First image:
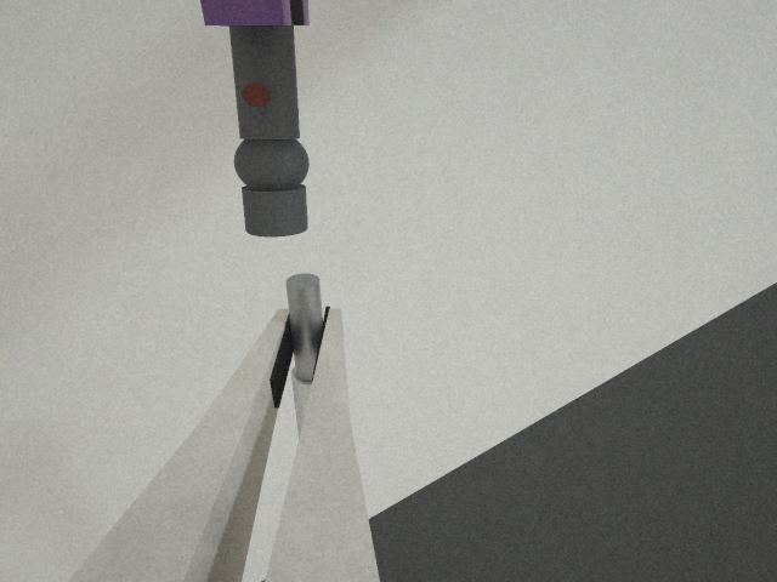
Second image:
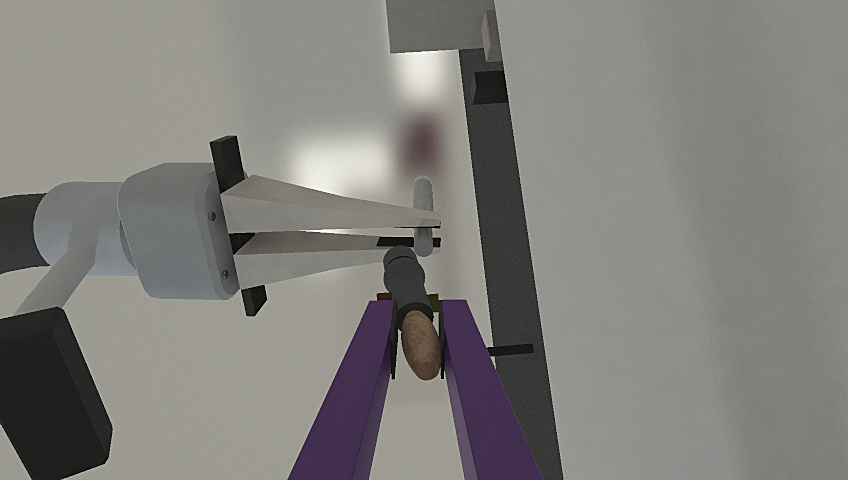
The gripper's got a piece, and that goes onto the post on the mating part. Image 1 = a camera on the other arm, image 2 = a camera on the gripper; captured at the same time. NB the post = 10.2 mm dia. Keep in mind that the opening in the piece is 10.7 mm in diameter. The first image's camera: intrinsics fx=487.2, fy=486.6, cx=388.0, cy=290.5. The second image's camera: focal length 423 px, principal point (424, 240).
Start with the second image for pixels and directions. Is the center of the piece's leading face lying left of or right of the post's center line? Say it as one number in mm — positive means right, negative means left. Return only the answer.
-11.3
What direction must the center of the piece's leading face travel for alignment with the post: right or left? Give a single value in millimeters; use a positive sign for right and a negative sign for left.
11.3
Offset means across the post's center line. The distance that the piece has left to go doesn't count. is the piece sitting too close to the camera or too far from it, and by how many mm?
too close to the camera, 2.5 mm
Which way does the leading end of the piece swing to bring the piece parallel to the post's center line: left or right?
Right
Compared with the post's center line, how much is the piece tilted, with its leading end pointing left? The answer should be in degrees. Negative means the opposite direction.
9
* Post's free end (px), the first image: (302, 280)
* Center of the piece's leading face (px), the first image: (277, 230)
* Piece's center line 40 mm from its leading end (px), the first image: (264, 62)
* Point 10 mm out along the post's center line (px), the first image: (299, 250)
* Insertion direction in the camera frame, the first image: [0.00, 0.88, 0.48]
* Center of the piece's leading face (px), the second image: (399, 260)
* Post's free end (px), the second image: (423, 248)
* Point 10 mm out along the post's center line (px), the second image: (423, 256)
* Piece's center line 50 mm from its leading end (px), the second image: (415, 321)
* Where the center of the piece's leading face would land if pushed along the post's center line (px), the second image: (401, 242)
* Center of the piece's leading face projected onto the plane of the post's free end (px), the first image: (285, 299)
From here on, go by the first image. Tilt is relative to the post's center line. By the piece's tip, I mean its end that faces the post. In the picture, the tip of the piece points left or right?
left
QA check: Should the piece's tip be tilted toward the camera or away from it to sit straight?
The tip should be tilted 9° away from the camera.
